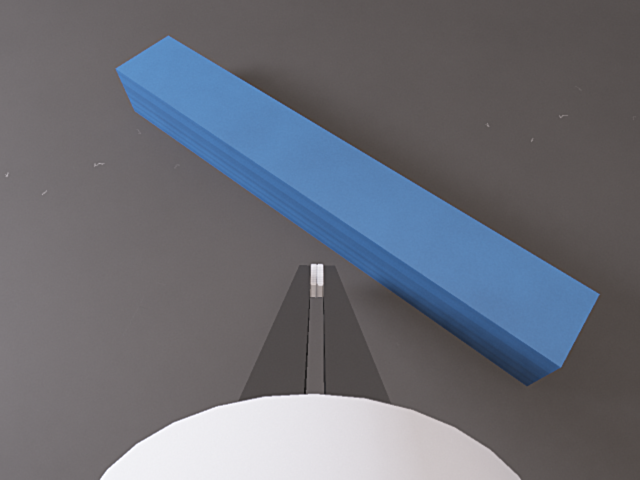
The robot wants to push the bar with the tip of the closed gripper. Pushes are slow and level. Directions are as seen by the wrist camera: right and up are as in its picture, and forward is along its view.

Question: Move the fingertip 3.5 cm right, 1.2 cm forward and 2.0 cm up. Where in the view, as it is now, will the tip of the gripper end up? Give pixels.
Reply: (403, 220)

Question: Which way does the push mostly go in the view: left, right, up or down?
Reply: right

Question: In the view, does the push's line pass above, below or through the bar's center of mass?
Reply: Below it

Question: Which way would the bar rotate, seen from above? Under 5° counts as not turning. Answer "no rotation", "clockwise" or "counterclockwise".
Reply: counterclockwise
